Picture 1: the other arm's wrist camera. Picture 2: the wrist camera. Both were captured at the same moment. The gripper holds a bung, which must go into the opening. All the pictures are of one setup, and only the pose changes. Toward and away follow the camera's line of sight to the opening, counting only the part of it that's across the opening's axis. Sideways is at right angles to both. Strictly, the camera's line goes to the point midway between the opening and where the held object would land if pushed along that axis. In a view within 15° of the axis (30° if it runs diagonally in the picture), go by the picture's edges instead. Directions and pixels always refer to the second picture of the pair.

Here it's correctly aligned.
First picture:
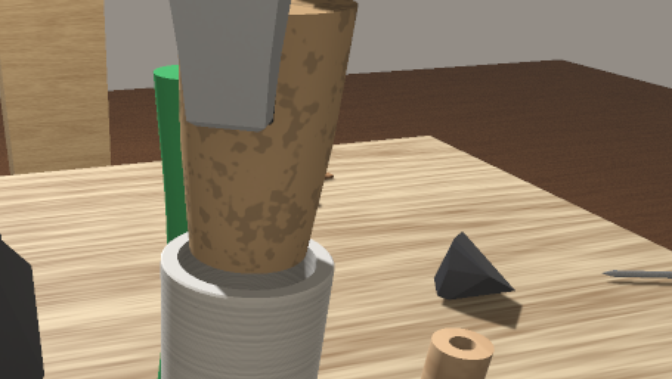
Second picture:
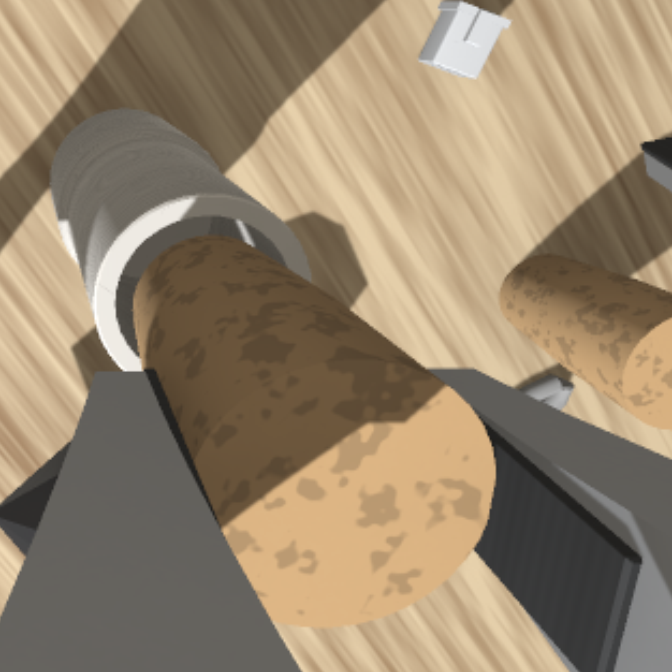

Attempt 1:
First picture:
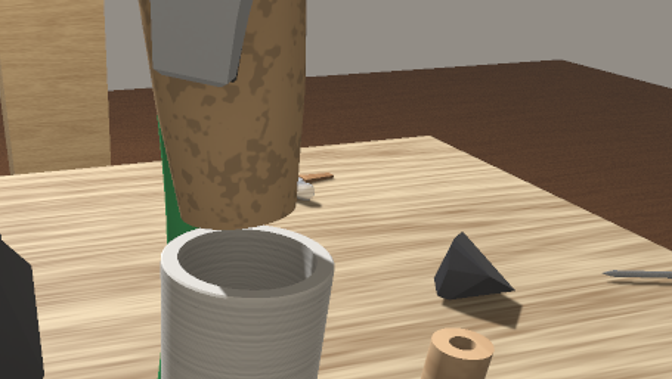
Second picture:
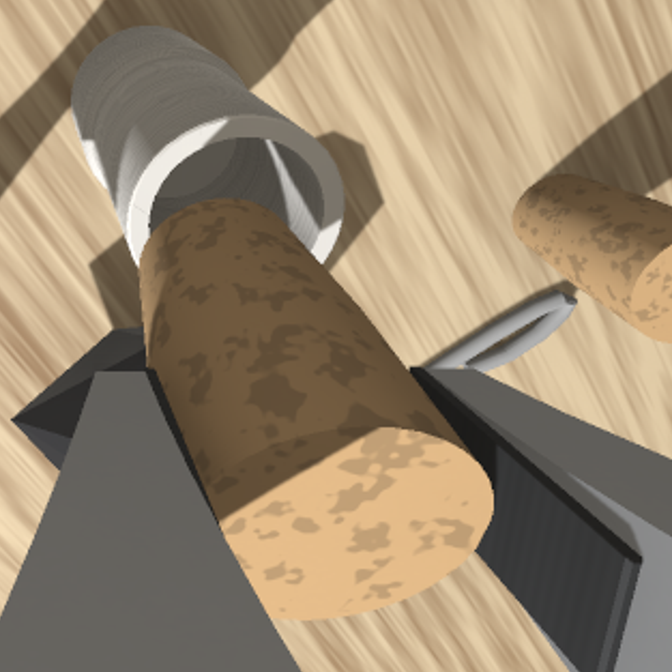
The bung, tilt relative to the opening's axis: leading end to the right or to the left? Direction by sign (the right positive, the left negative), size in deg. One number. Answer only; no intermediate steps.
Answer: 5
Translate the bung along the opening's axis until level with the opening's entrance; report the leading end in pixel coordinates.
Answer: (201, 241)

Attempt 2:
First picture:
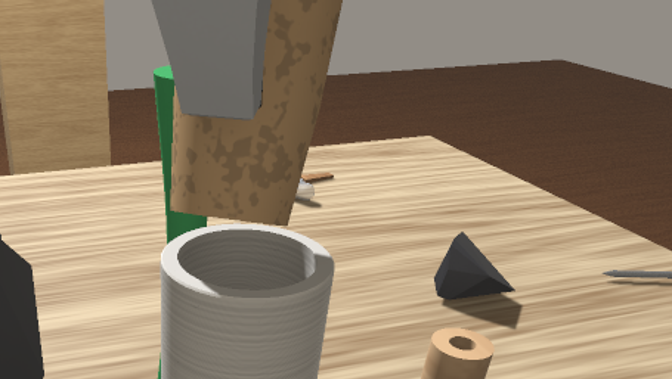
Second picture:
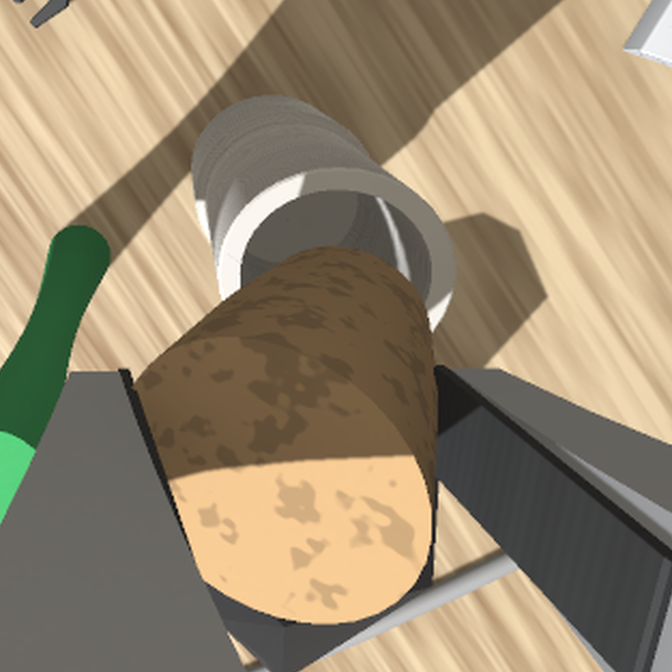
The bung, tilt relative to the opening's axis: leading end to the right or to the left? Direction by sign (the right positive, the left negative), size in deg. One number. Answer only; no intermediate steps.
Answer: 18
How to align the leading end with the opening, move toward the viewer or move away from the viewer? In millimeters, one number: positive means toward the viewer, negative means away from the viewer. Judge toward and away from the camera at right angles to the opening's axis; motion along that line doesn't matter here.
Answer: 4
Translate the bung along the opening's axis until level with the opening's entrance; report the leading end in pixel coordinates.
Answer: (328, 301)

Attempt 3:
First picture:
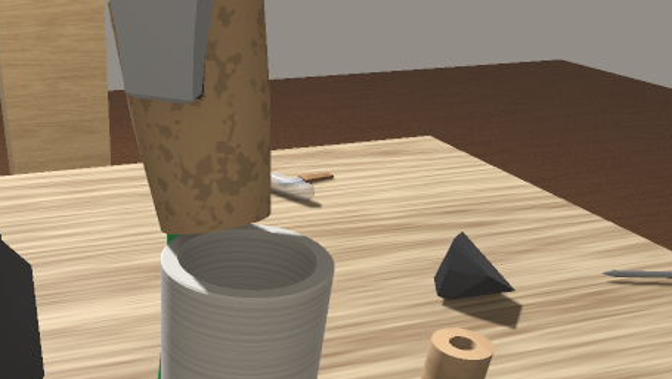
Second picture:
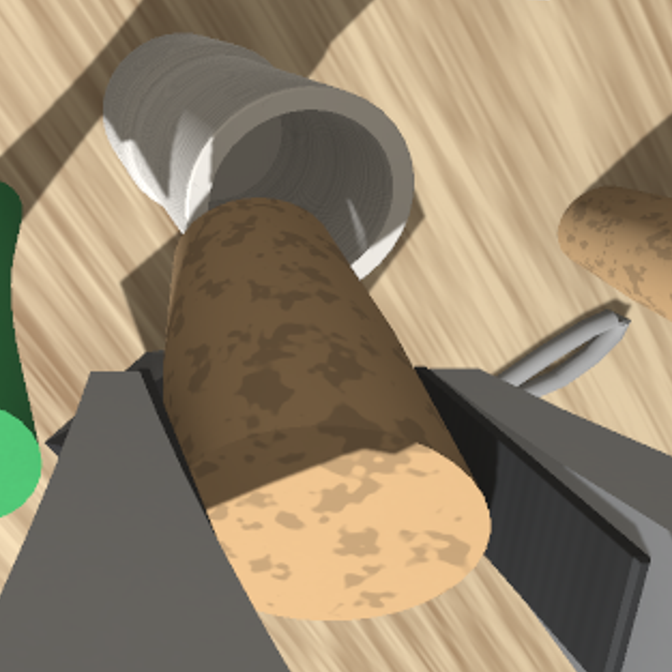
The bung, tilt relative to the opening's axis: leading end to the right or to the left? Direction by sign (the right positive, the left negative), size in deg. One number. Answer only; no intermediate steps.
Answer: 10
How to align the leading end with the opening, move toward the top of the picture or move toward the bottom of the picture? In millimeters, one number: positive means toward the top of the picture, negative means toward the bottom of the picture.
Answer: 9
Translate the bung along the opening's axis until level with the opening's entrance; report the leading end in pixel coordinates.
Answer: (244, 255)
